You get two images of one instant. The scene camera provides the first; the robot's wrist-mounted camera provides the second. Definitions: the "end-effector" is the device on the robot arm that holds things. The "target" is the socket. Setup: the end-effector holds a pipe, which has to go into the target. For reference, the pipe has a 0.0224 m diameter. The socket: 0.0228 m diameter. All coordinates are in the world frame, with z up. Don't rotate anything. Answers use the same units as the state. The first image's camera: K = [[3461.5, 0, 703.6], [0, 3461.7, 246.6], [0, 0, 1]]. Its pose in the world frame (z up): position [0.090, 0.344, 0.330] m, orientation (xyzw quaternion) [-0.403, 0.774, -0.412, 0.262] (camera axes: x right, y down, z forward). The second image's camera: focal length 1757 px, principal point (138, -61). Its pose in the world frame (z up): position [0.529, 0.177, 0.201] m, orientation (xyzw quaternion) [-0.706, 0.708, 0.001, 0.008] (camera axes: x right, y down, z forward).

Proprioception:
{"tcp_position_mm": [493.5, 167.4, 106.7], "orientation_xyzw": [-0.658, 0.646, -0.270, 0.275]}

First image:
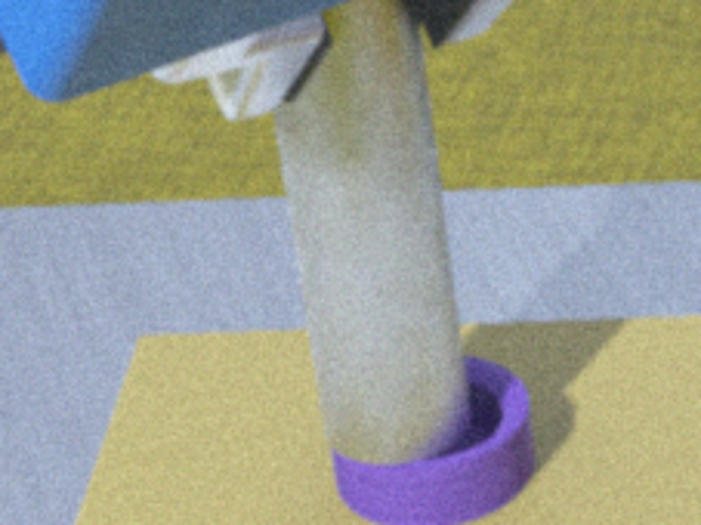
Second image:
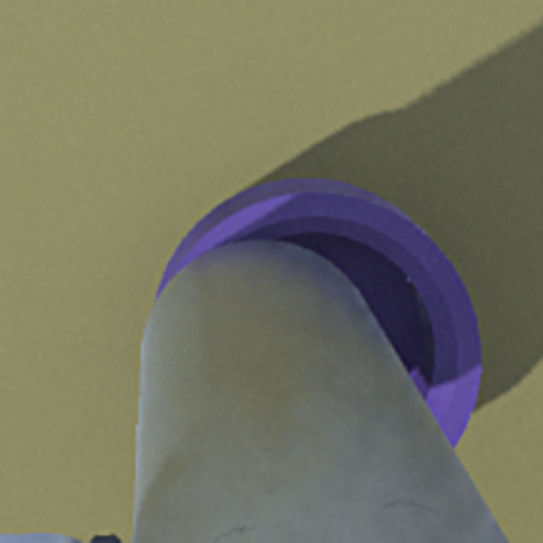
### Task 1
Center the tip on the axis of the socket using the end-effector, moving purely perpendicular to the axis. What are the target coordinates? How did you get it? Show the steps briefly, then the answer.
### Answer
Now at [493.5, 167.4, 106.7]
Move by [0.1, -5.2, 0.0]
x: 493.5 + 0.1 = 493.6
y: 167.4 - 5.2 = 162.2
z: 106.7 + 0.0 = 106.7
=> [493.6, 162.2, 106.7]

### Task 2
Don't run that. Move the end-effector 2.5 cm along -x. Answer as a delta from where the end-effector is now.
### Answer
[-25.0, 0.0, 0.0]
